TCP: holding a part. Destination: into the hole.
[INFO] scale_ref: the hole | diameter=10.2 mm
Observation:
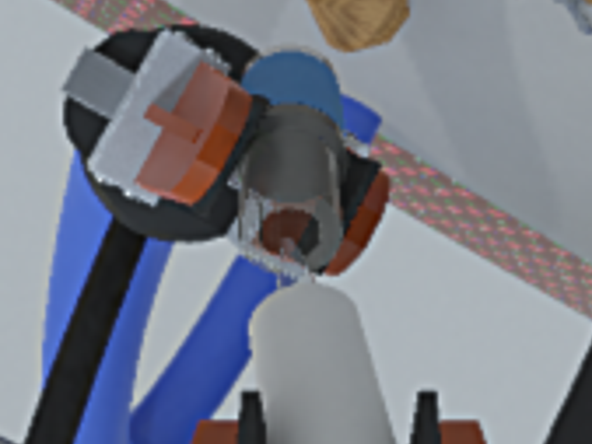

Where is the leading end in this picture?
(287, 241)
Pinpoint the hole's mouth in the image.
(290, 234)
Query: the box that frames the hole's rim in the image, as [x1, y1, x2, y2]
[258, 208, 321, 259]
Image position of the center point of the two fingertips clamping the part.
(338, 435)
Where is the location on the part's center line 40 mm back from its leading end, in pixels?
(327, 436)
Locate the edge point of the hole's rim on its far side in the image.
(290, 259)
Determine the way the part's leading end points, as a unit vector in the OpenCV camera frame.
[-0.15, -0.42, 0.90]
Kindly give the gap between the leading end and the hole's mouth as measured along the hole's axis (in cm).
0.84 cm
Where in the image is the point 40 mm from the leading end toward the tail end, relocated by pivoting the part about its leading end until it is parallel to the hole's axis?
(288, 440)
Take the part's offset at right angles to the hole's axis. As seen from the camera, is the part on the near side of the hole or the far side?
near
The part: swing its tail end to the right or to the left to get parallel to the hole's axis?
left
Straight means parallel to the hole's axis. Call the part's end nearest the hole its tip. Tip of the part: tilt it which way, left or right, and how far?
7° to the right
